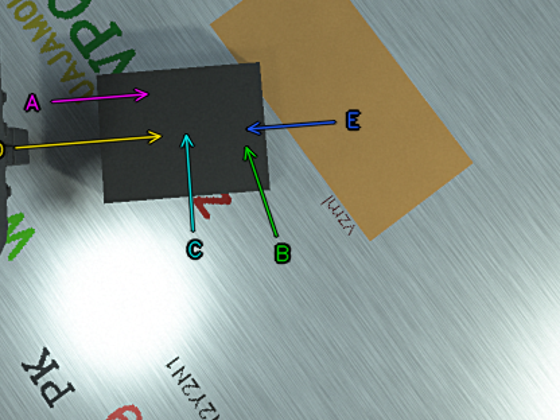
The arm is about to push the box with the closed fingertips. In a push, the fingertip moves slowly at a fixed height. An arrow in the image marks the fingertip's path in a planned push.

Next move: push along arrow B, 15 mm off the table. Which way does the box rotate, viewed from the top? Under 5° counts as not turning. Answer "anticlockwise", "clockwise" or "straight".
anticlockwise
